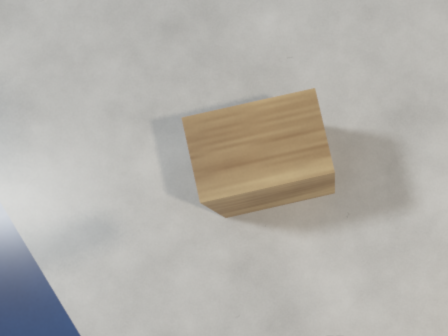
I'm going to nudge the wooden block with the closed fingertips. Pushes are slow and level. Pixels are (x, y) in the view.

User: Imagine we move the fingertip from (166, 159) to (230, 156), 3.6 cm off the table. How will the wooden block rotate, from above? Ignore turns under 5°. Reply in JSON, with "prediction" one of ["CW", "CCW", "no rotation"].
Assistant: {"prediction": "no rotation"}
